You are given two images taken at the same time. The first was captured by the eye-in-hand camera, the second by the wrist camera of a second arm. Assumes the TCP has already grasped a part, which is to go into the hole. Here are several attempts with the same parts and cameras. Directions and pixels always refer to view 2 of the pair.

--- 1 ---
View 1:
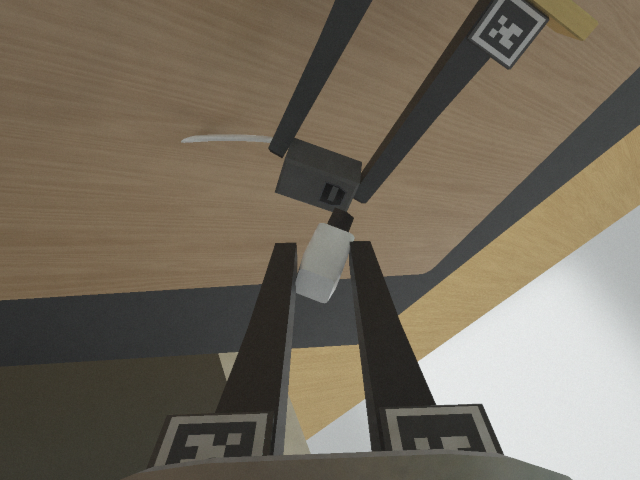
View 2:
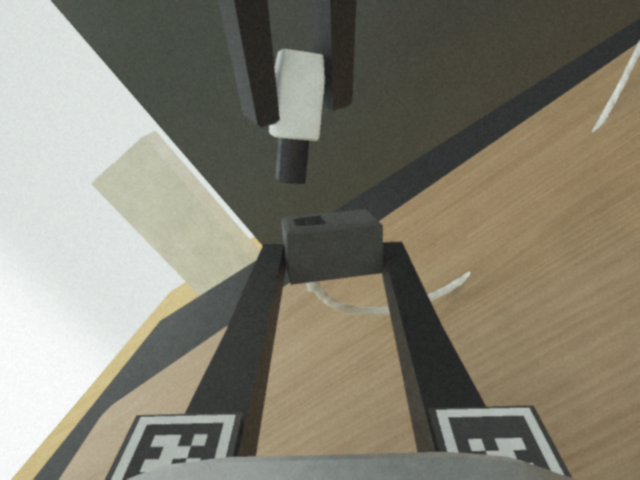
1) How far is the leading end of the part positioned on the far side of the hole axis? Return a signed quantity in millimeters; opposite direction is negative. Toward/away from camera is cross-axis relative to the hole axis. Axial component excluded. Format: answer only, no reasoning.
-1
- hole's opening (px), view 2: (308, 221)
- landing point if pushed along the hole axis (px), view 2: (293, 222)
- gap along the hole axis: 12 mm

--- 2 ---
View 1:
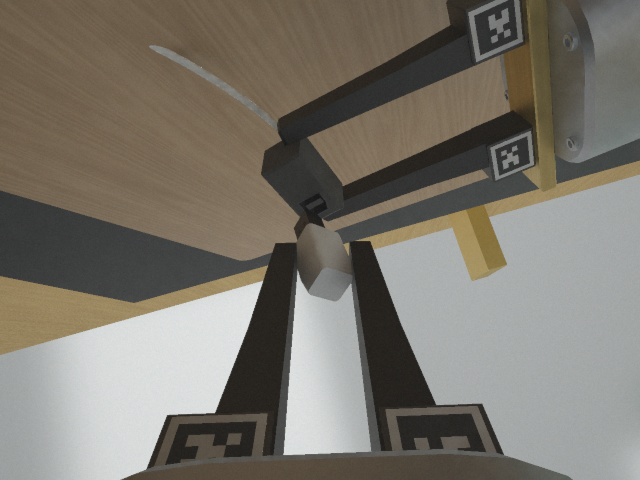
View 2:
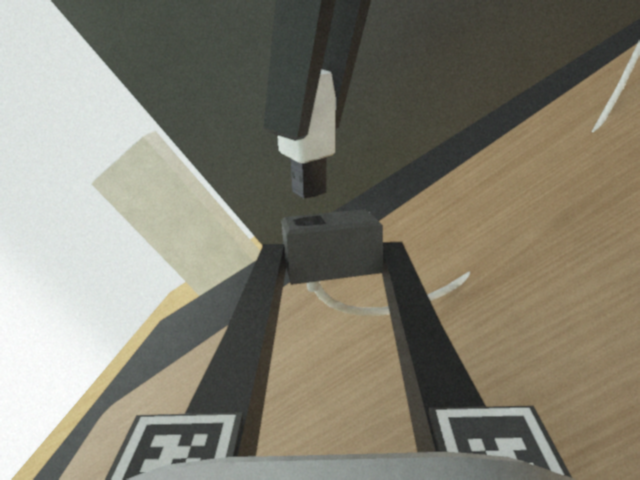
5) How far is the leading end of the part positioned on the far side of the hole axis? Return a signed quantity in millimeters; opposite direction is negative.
2
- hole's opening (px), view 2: (308, 221)
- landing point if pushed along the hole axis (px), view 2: (310, 219)
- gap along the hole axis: 8 mm

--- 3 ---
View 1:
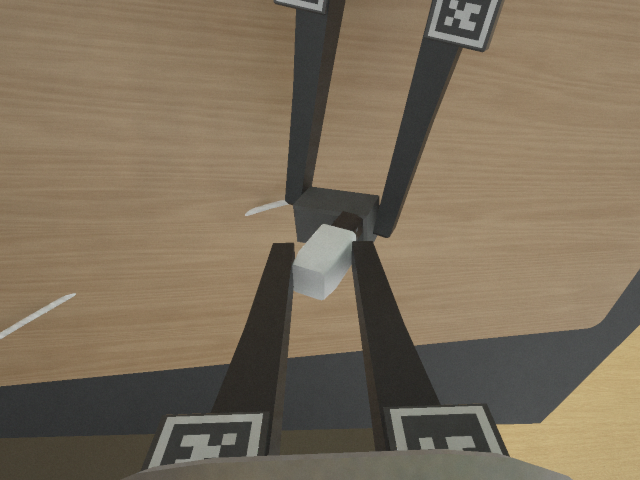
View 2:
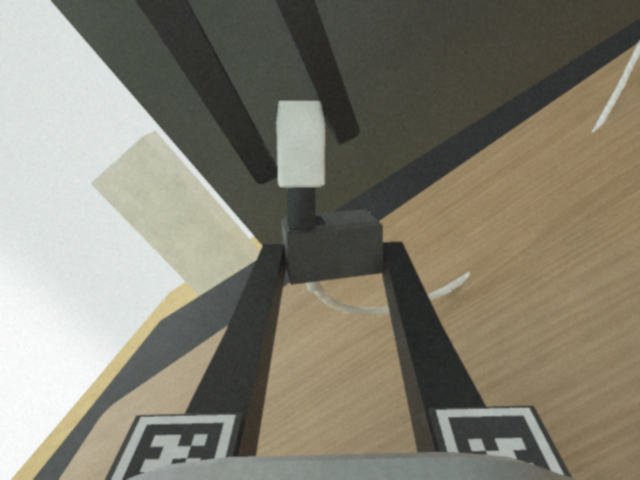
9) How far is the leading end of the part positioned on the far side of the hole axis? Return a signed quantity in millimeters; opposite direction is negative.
-5
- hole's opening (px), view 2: (308, 221)
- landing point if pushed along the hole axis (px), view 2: (301, 226)
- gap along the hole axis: 0 mm

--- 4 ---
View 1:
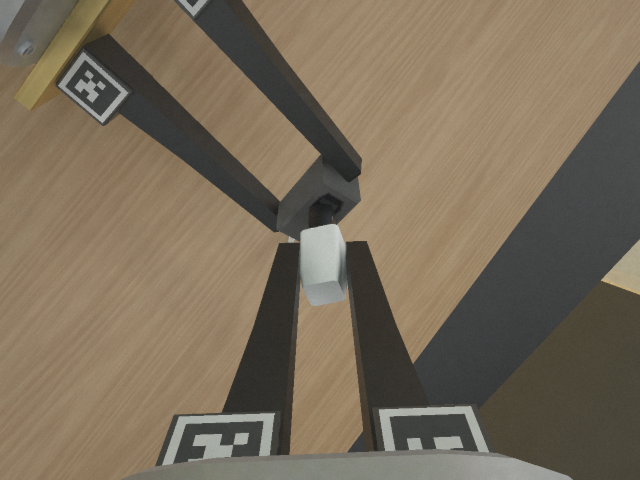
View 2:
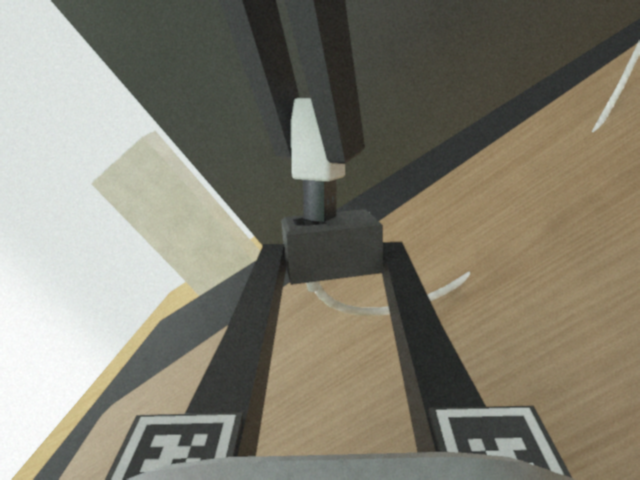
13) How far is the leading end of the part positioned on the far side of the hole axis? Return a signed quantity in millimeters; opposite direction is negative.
0
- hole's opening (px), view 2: (308, 221)
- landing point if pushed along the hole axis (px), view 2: (319, 220)
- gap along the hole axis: 0 mm
